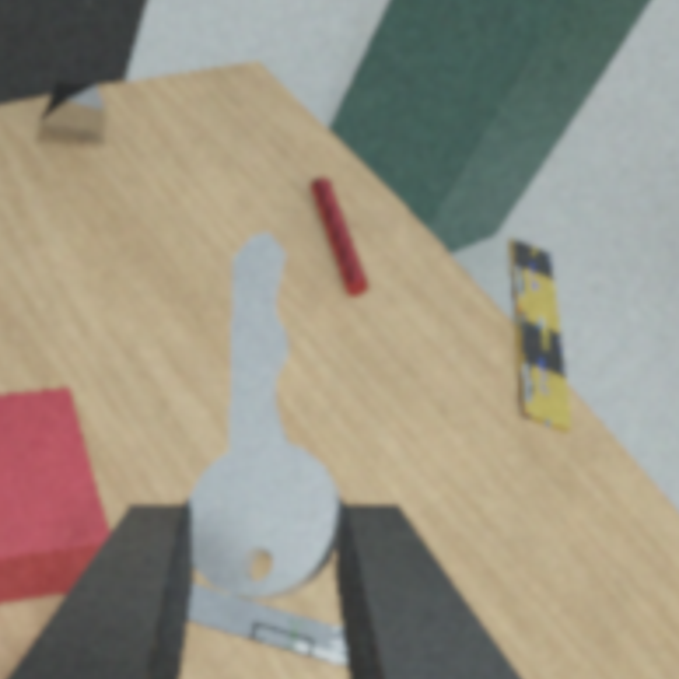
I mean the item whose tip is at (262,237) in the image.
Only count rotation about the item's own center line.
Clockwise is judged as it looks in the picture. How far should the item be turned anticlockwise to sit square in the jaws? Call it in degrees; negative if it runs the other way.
-22

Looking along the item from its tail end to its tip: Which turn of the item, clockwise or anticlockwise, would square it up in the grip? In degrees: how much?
22 degrees clockwise

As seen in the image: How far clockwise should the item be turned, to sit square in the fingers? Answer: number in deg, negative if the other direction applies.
22
